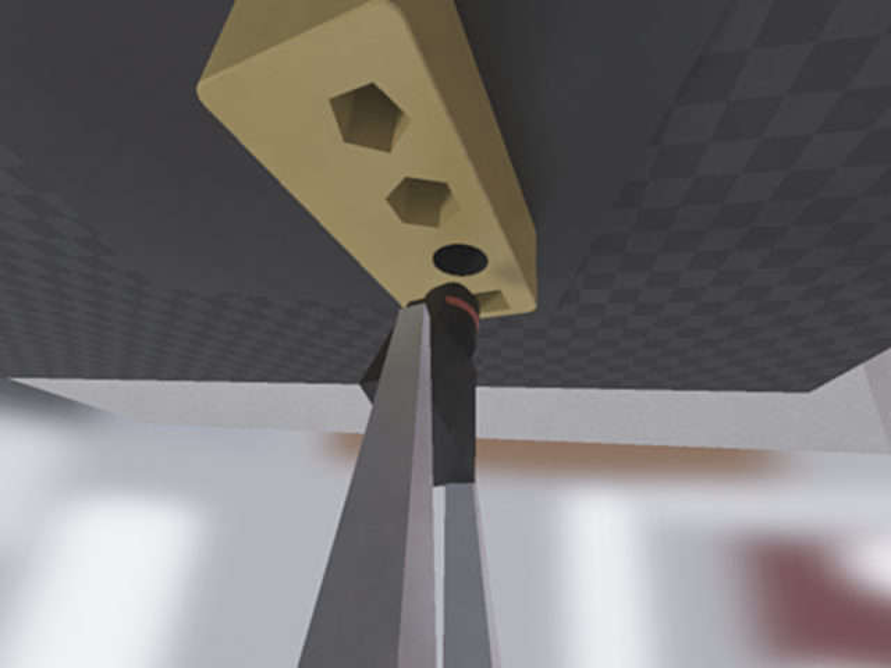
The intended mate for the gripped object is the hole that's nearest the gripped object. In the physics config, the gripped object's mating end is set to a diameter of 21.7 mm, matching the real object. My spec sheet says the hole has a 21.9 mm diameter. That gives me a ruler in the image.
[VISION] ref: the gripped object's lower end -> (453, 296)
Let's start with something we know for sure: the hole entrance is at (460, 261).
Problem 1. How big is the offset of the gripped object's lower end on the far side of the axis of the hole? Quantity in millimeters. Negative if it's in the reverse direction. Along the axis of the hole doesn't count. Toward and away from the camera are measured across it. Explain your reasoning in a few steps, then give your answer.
Tip at (453, 296), hole at (460, 261)
Gap along the axis ≈ 13.9 mm
Pushed straight in, it lands at (456, 266)
Its miss has a component of 5.4 px away from the camera
Scale that way ≈ 1.47 px/mm
Offset = 5.4 / 1.47 = 3.7 mm
Answer: 3.7
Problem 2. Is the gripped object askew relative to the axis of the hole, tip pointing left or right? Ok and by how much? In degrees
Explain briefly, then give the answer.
Tip at (453, 296)
50 mm back along its center line: (432, 390)
If it were straight, that would be at (443, 425)
The difference has a component of 12.7 px left
At about 3.17 px/mm, that's 12.7 / 3.17 = 4.0 mm
Its rear end leans asin(4.0 / 50) = 5° that way, so its tip points right
Answer: Right, 5°
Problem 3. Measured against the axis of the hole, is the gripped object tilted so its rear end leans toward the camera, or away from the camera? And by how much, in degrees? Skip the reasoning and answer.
Toward, 26°
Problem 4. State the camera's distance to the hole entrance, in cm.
17.5 cm
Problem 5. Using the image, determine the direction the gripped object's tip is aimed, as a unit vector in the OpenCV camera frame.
[0.15, -0.63, 0.76]
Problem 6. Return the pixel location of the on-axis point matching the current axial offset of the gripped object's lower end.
(457, 291)
